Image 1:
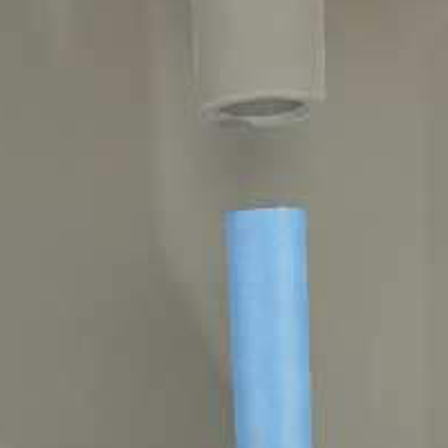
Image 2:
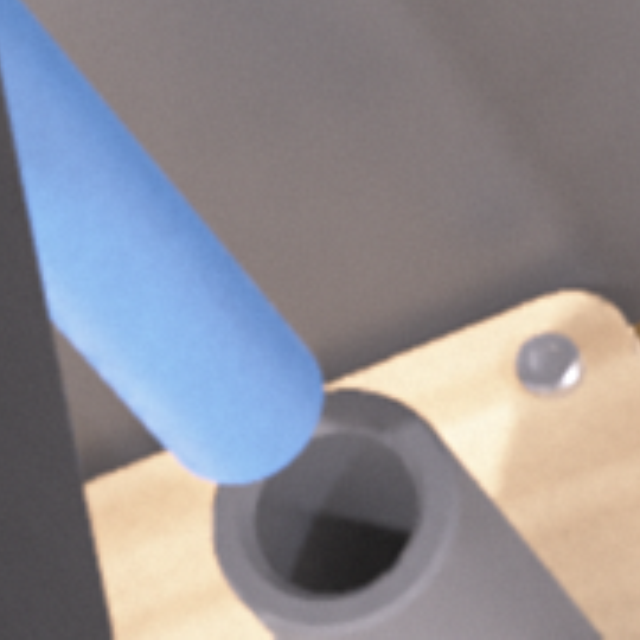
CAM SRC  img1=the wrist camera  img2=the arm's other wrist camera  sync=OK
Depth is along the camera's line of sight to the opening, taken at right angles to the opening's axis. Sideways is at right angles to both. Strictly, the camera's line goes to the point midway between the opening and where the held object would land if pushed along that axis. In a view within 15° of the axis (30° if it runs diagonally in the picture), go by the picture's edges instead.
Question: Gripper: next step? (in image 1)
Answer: It's lined up and straight, so slide it straight in.
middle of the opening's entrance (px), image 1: [261, 112]
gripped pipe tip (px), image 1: [265, 214]
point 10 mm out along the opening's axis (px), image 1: [264, 206]
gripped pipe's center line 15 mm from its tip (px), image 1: [270, 347]
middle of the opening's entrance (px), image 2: [329, 504]
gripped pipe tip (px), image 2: [241, 402]
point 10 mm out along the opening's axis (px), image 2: [248, 410]
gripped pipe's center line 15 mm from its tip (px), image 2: [109, 248]
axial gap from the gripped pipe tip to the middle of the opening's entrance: 10.9 mm
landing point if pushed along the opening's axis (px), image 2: [329, 505]
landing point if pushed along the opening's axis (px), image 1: [261, 112]
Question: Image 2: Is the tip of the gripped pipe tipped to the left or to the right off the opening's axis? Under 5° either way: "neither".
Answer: neither
